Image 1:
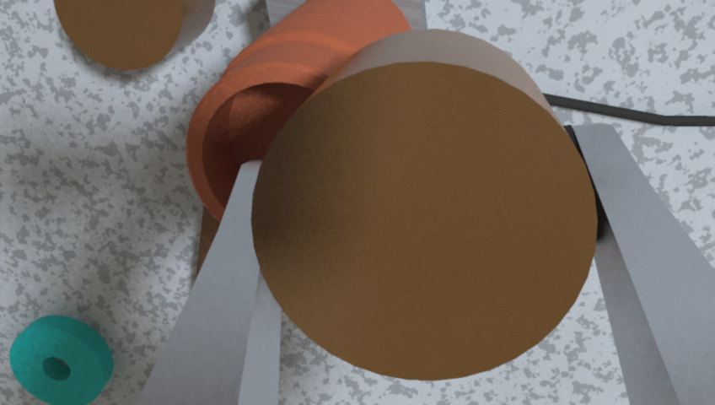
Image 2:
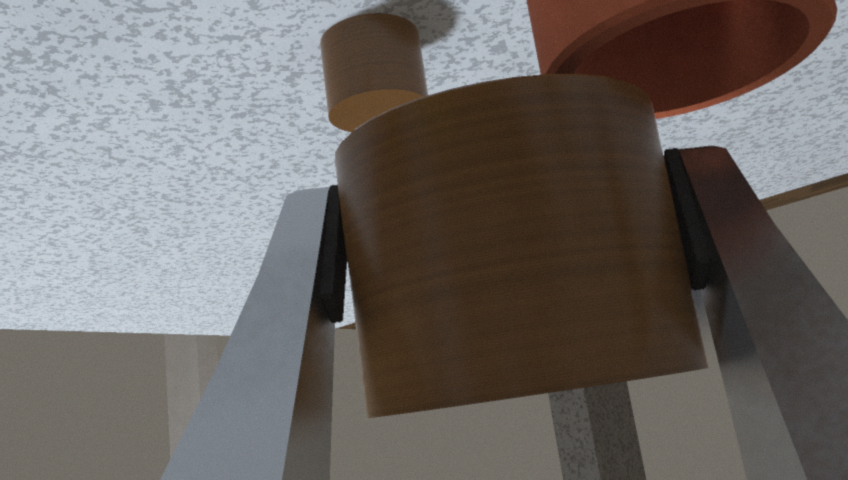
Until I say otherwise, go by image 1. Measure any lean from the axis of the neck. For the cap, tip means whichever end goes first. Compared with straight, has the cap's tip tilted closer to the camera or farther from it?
Farther from the camera.
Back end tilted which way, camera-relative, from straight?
Toward the camera.
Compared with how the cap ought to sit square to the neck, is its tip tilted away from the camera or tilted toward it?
Away from the camera
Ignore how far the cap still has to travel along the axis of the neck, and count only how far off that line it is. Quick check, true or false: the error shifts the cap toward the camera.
True
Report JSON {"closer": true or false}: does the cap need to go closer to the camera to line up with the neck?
{"closer": false}
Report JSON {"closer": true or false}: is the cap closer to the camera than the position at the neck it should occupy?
{"closer": true}
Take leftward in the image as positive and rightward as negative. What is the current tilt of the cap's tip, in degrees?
-2°
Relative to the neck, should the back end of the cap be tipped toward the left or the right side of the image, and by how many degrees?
Toward the right side, 2 degrees
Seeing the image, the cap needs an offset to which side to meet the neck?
The left
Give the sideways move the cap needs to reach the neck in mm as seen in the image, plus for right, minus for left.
-20.5 mm
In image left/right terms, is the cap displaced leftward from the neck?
No
